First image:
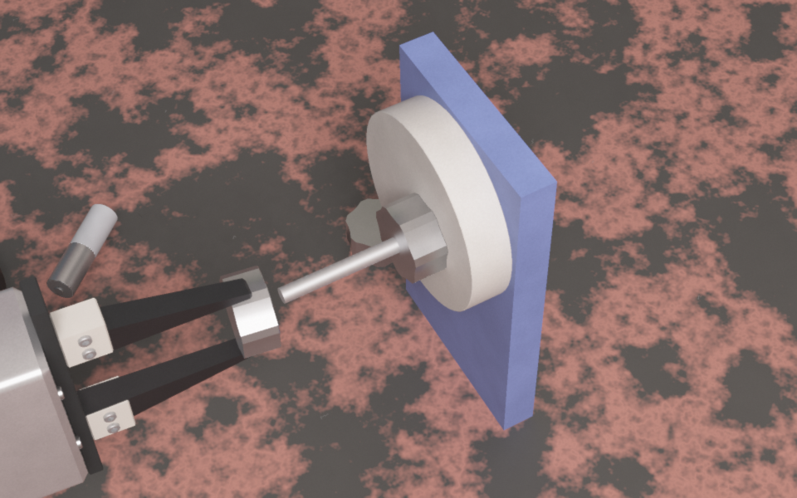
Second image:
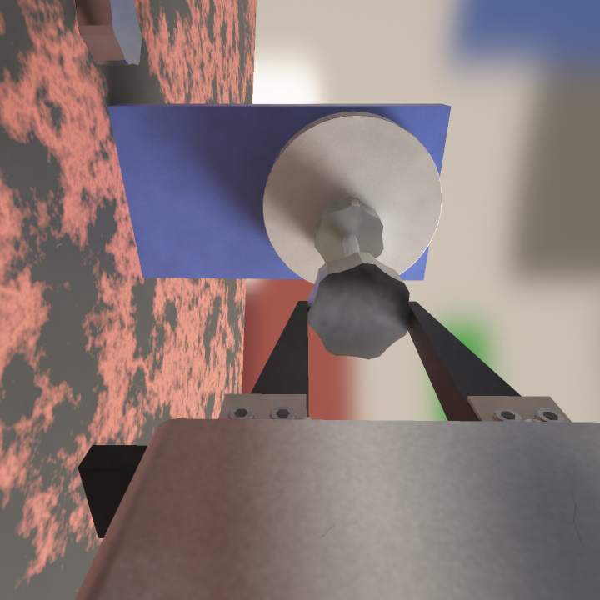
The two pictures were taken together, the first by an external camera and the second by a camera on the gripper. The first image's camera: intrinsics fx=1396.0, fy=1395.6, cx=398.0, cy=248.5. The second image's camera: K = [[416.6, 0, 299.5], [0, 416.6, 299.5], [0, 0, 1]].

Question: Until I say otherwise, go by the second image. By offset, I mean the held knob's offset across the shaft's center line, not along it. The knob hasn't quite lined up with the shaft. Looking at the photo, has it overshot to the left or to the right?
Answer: It has overshot to the left.
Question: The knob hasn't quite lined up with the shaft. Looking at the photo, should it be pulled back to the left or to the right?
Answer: It should be pulled back to the right.
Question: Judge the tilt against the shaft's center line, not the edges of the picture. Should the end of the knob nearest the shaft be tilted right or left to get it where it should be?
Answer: right
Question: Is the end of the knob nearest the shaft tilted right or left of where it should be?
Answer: left
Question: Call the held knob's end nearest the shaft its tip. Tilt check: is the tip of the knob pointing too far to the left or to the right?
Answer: left
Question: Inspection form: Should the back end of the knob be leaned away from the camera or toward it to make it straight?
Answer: The back end should be leaned 8.2° away from the camera.
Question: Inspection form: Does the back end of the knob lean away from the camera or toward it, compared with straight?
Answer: The back end leans 8.2° toward the camera.
